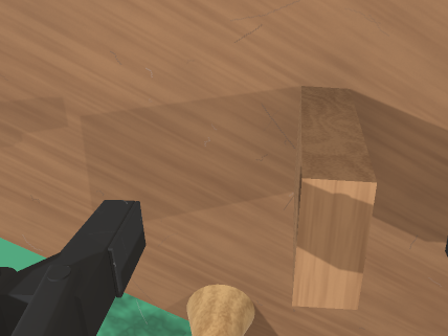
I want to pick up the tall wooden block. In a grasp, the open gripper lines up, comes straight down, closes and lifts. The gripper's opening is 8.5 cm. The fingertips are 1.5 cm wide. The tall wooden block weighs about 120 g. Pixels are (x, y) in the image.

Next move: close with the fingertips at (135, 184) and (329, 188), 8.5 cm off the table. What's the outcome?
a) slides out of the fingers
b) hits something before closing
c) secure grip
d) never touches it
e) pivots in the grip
b
